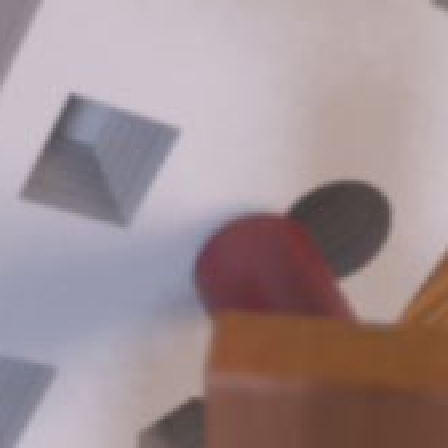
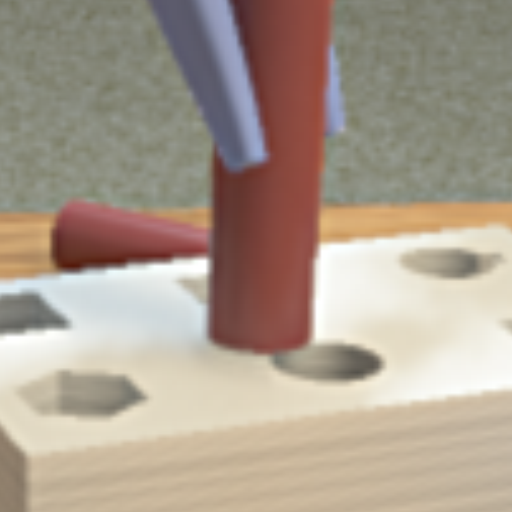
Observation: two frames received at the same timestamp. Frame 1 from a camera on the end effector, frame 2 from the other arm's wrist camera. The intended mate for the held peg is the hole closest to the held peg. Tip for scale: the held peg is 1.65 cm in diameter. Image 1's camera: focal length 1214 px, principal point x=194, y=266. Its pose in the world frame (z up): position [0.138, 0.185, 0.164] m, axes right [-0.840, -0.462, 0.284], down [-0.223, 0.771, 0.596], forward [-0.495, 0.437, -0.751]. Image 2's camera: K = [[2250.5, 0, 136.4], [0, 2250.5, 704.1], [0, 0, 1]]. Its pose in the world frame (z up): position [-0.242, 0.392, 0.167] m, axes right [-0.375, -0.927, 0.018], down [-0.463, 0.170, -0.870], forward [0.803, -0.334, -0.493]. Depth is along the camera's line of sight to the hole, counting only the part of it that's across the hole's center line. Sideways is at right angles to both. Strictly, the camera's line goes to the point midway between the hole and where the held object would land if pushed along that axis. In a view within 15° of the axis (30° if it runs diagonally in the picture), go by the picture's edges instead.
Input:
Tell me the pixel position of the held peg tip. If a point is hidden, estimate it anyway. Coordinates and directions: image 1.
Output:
x=252, y=265

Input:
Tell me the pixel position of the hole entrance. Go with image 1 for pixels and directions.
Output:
x=332, y=233

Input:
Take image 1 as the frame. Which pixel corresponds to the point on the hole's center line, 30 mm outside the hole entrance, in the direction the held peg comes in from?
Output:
x=429, y=384

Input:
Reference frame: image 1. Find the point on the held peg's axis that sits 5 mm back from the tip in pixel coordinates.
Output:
x=264, y=288

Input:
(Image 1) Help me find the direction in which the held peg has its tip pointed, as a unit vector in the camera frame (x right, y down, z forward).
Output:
[-0.28, -0.60, 0.75]

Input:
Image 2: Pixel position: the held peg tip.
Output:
x=259, y=334

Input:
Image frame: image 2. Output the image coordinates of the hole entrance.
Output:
x=327, y=361

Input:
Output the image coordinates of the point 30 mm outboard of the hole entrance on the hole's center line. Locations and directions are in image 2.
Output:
x=339, y=164

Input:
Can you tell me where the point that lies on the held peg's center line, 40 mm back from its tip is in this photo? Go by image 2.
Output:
x=271, y=70

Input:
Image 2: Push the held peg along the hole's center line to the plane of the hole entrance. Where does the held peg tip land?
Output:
x=258, y=345

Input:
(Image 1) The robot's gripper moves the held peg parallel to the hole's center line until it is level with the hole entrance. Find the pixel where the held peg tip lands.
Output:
x=248, y=257

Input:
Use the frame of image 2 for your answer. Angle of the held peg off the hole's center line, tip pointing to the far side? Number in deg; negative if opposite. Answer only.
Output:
0

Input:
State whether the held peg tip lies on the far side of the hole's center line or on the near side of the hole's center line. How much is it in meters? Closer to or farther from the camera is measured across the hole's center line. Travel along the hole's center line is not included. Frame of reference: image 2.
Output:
Far side, 0.006 m

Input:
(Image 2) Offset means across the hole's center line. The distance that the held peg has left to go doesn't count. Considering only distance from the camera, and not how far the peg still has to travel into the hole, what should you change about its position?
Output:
Move it closer to the camera

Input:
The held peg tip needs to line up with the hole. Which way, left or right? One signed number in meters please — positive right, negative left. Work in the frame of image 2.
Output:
0.011

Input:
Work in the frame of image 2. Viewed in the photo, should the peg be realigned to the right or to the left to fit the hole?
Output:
Right
